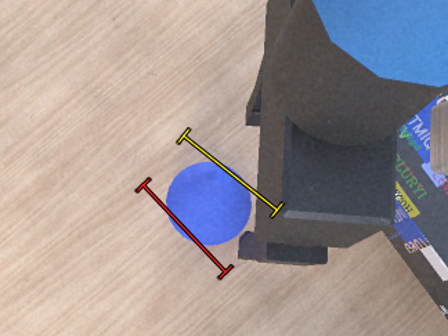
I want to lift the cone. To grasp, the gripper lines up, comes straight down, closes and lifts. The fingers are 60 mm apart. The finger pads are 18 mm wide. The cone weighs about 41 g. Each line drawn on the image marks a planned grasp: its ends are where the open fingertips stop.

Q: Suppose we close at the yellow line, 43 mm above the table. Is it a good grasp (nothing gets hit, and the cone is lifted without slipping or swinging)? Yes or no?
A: Yes
